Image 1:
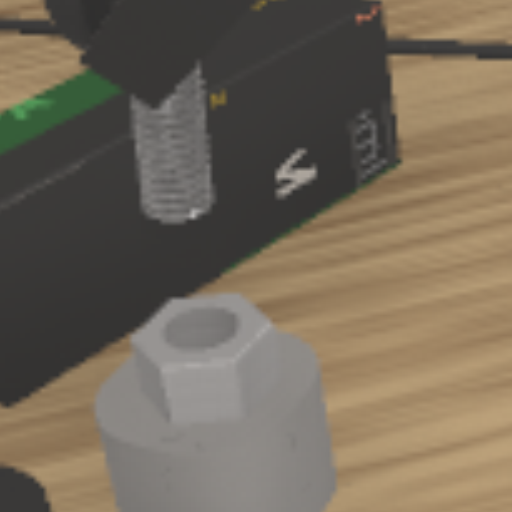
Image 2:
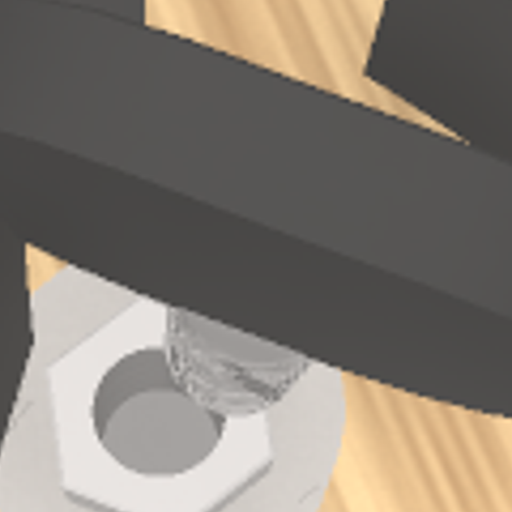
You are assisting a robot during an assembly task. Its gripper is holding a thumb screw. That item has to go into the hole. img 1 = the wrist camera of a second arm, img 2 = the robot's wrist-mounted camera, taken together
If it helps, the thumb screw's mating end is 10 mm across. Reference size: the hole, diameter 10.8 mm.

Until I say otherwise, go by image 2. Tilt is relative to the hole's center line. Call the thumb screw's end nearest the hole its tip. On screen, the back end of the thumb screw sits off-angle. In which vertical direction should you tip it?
Up

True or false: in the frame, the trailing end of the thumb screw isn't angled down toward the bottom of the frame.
False

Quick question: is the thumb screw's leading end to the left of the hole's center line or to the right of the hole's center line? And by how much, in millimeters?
5 mm right

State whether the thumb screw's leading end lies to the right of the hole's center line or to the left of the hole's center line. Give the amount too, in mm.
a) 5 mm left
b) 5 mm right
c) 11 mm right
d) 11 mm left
b

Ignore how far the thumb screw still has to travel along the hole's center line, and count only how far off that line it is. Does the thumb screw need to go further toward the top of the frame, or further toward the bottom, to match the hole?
Further toward the bottom

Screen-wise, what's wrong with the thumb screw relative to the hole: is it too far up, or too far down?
It's too far up on the screen.
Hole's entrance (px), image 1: (201, 328)
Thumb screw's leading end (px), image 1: (177, 204)
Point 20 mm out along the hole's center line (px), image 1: (177, 205)
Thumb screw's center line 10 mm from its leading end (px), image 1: (171, 140)
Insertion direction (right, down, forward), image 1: [0.13, 0.86, 0.50]
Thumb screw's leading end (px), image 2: (235, 347)
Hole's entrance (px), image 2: (159, 411)
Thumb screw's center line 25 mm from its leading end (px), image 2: (258, 287)
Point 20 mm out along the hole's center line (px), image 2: (156, 362)
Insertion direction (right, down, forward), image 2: [-0.08, 0.47, 0.88]
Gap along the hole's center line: 17 mm
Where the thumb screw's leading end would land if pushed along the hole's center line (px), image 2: (227, 391)
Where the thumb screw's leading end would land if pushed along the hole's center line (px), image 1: (197, 306)
